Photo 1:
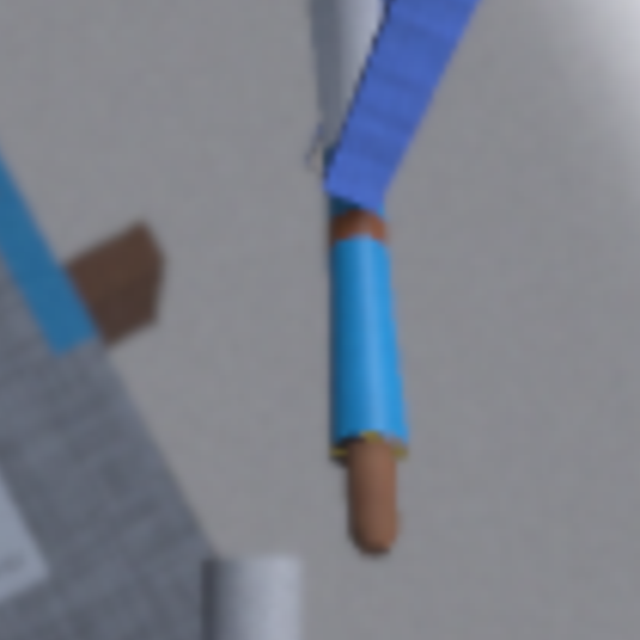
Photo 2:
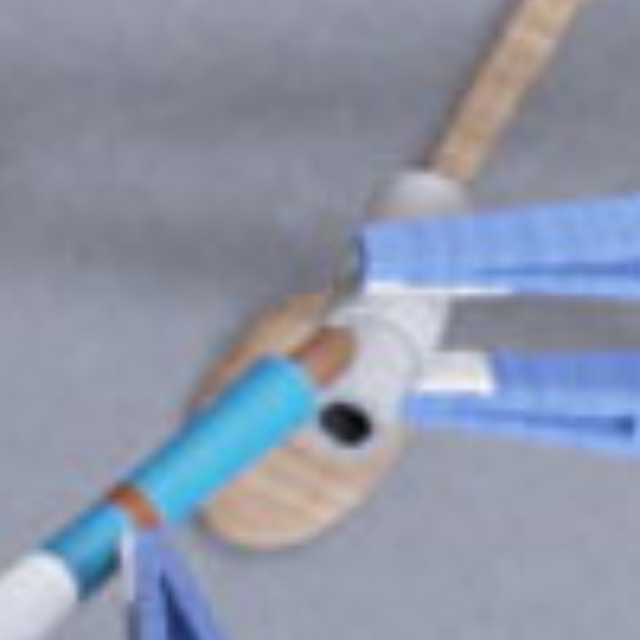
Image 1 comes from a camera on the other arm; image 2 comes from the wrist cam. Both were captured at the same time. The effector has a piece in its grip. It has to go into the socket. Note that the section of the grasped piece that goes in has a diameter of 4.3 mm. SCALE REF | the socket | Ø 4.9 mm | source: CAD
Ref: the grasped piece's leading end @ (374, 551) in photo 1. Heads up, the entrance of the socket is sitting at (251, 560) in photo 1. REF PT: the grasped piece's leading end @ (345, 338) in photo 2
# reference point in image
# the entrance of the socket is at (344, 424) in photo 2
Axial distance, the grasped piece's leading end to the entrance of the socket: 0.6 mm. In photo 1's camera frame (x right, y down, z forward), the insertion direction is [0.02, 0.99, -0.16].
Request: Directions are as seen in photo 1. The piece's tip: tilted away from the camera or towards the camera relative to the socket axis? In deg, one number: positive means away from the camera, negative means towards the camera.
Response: -22

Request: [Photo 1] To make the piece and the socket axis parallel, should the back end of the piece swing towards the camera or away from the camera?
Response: towards

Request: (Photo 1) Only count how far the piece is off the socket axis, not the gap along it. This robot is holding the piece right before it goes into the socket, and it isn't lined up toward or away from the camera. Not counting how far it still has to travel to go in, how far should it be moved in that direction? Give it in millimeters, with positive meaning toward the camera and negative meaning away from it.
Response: +1 mm

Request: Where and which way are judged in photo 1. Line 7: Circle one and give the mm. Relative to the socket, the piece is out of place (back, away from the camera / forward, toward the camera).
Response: Back, away from the camera, 1 mm

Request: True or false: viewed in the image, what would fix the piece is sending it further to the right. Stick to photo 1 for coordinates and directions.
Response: False

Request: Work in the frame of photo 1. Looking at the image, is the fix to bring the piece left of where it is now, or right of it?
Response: The fix is to bring it left.
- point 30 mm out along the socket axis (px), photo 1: (247, 201)
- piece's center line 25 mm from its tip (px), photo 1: (360, 295)
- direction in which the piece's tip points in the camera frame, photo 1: [0.04, 0.86, -0.51]
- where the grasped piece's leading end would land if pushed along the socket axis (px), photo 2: (347, 334)
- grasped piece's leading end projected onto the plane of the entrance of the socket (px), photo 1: (374, 559)
